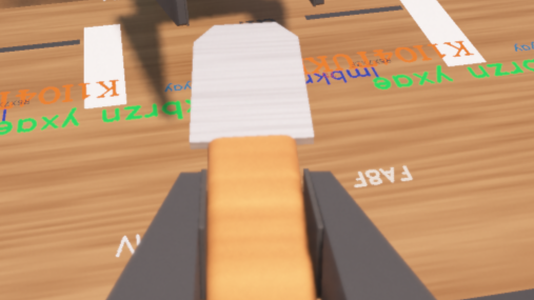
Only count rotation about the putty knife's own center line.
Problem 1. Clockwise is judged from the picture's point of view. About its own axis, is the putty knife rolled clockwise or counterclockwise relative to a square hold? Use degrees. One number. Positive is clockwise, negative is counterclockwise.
-3
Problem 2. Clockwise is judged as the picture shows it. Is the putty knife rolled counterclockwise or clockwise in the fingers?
counterclockwise
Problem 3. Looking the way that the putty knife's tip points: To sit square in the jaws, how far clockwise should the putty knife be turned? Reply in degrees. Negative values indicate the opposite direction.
3
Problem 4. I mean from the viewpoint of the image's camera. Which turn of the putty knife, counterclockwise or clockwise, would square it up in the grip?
clockwise
